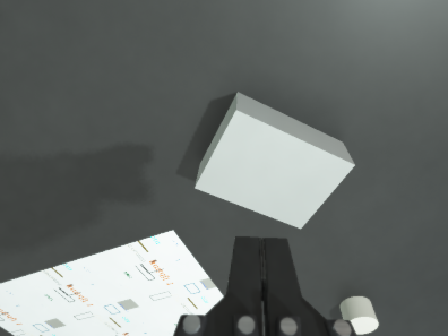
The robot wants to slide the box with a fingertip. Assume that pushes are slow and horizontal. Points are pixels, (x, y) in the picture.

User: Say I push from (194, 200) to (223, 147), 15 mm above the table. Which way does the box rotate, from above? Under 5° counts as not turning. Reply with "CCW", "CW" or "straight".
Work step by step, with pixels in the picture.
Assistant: In the picture, it goes mostly up.
The center of mass is at (271, 164).
The push's line passes left of the center of mass.
Pushing up, left of the center of mass, turns it clockwise.
Answer: CW
